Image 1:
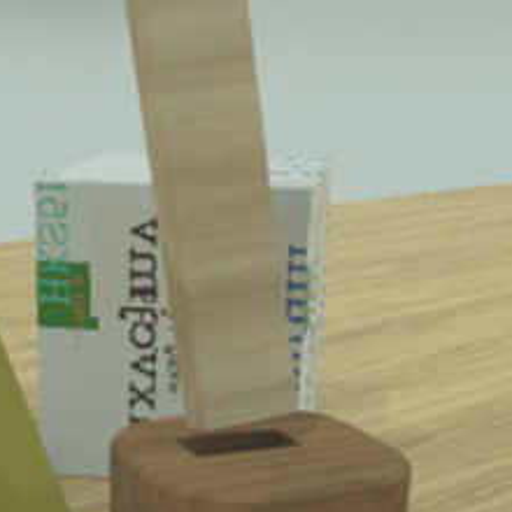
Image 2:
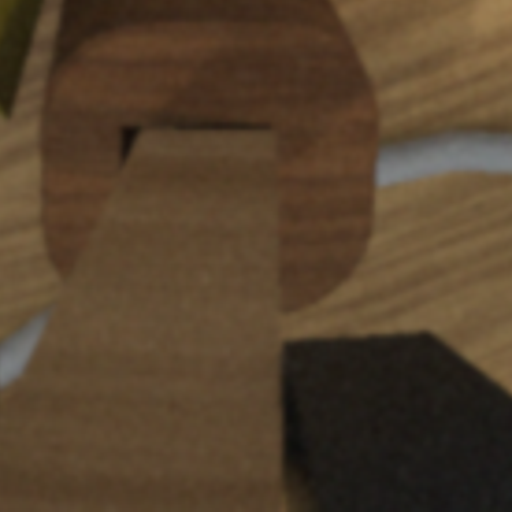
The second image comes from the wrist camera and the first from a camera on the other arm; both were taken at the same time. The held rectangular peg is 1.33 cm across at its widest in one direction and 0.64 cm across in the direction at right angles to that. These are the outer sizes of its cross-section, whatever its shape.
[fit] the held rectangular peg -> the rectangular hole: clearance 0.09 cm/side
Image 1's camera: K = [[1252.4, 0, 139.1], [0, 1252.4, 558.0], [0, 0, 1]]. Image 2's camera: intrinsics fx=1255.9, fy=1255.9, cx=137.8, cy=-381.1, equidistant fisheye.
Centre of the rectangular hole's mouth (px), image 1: (238,442)
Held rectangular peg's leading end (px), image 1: (242,418)
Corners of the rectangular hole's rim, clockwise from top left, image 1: (172,439), (275,428), (304,445), (197,457)
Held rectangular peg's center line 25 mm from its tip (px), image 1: (216,225)
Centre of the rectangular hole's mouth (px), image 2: (195,161)
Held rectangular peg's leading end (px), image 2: (208,160)
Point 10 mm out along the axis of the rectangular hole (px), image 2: (199,204)
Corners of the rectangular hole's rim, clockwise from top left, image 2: (120,125), (270,124), (268,195), (120,197)
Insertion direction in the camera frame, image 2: [0.00, 0.00, 1.00]
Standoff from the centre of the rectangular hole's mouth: 2.7 mm
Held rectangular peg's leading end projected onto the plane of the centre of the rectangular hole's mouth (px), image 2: (206,149)
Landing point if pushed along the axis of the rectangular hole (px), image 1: (241,438)
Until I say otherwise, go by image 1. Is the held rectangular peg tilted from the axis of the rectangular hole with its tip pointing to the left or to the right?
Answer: Right
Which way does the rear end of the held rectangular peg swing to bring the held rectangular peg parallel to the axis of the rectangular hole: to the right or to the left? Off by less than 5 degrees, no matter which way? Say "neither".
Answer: Right
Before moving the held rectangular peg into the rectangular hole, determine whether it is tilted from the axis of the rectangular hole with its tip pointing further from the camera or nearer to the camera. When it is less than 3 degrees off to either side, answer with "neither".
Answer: Nearer
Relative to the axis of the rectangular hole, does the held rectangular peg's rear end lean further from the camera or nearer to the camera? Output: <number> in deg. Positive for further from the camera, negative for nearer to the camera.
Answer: 7
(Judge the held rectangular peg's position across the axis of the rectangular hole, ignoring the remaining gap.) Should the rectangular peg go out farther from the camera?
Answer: No
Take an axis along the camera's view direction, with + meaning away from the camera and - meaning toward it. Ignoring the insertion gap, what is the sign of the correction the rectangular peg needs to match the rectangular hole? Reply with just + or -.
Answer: -
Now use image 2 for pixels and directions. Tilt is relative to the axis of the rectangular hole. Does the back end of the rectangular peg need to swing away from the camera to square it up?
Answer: Yes
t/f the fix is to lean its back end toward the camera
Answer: false
